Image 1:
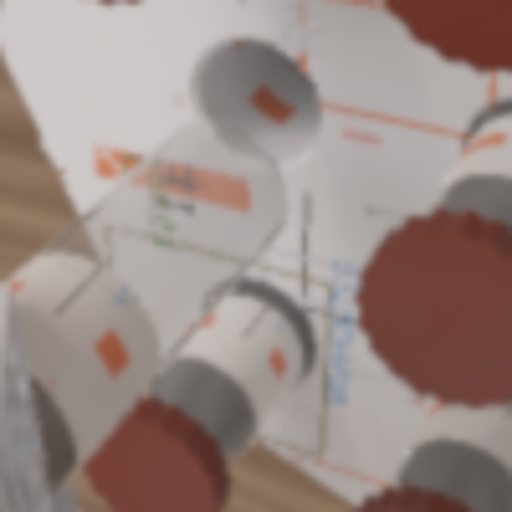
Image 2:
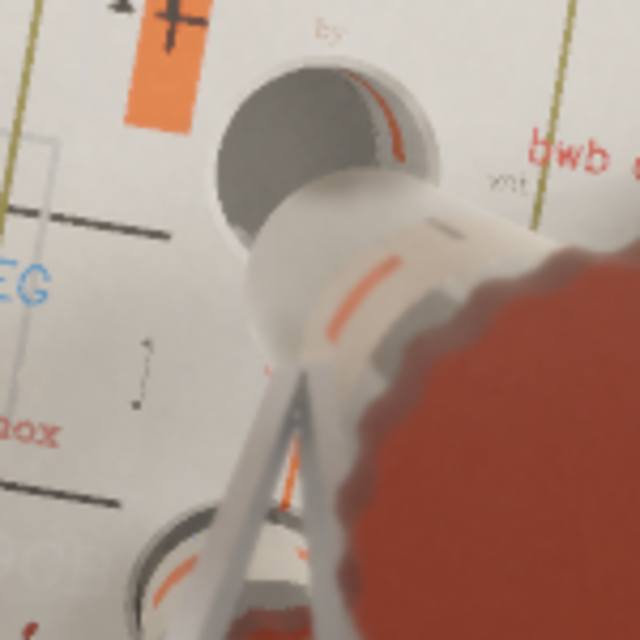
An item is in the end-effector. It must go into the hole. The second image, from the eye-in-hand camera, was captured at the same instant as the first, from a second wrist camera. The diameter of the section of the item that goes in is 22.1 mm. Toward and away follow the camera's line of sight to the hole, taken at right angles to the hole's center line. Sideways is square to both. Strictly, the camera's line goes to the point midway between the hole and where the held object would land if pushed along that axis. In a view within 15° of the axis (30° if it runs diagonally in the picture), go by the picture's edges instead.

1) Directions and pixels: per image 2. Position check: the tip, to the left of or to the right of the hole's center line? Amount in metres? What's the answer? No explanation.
Left, 0.0003 m

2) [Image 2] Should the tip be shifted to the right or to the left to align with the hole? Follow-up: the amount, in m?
Right, 0.0003 m

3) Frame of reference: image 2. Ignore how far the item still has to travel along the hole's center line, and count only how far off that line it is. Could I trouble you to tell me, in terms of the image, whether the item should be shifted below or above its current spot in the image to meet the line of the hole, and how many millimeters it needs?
Above, 7.8 mm

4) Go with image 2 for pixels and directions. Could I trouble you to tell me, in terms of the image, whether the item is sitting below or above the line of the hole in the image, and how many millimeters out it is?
Below, 7.8 mm
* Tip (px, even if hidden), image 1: (224, 185)
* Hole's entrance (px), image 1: (256, 105)
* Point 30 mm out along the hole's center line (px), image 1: (172, 187)
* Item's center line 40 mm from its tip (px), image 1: (82, 332)
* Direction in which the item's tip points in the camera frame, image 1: [0.56, -0.56, 0.61]
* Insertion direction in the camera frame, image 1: [0.56, -0.56, 0.61]
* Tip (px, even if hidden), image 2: (362, 286)
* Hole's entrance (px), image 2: (324, 174)
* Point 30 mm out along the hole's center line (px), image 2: (371, 204)
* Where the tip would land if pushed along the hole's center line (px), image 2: (320, 246)
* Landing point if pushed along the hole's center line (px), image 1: (297, 108)

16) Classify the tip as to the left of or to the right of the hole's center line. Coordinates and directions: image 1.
Right

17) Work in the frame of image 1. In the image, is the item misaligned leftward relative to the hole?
No
